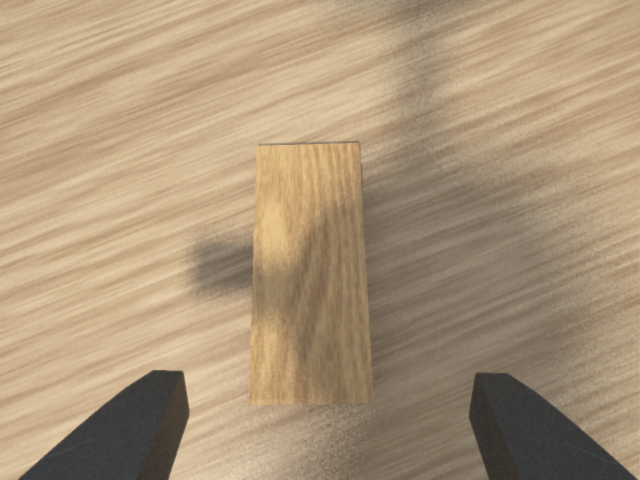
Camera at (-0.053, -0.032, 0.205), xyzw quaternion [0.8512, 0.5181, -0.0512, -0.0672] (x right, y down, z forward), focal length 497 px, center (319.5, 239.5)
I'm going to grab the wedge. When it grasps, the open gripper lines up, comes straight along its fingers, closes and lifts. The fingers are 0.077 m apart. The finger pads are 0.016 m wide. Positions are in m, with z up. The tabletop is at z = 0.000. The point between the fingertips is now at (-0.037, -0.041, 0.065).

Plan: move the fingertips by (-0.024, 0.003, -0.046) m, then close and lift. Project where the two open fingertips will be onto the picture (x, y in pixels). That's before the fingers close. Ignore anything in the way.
(202, 311) and (410, 312)

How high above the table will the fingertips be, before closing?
0.019 m

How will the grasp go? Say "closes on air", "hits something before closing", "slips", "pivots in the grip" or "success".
success

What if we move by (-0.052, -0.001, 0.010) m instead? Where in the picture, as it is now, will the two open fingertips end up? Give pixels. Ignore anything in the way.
(93, 219) and (380, 219)

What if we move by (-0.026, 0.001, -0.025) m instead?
(179, 307) and (414, 309)

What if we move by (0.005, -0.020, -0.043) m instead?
(176, 415) and (395, 417)
